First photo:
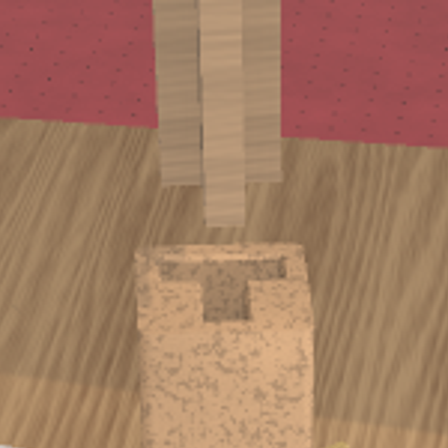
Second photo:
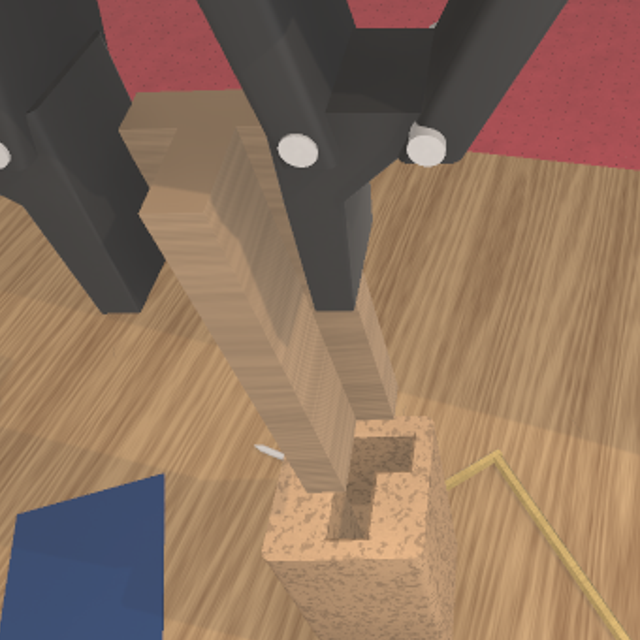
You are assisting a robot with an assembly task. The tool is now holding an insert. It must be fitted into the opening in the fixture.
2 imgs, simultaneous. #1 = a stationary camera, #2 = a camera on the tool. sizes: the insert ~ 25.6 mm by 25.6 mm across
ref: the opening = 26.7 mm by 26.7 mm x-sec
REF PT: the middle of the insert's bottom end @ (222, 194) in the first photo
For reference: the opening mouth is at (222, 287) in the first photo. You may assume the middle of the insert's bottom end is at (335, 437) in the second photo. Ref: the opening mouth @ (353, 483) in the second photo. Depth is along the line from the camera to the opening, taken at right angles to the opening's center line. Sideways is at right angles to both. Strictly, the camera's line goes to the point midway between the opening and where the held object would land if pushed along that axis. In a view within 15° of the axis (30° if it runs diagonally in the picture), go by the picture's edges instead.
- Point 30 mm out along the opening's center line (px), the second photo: (328, 419)
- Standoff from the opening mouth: 22.6 mm
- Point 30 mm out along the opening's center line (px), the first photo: (221, 161)

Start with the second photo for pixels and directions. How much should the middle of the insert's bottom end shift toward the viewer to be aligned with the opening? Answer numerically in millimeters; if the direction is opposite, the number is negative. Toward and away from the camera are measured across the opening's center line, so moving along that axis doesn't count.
-0.3
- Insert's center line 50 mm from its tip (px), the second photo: (272, 303)

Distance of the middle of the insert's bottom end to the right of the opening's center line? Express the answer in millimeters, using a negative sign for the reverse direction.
0.0
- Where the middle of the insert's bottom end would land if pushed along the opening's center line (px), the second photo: (353, 484)
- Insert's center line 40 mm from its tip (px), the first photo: (217, 17)

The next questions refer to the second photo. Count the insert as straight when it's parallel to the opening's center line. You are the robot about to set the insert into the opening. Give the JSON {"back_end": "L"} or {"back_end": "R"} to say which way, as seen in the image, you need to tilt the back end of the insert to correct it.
{"back_end": "R"}

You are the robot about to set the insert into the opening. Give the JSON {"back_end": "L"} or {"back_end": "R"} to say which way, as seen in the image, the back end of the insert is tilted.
{"back_end": "L"}
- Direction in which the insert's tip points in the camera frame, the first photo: [0.00, 0.73, 0.69]
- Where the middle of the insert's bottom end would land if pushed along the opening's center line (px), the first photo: (223, 287)

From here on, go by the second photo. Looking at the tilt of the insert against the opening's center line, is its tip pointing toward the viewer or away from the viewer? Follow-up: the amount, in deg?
Away, 2°
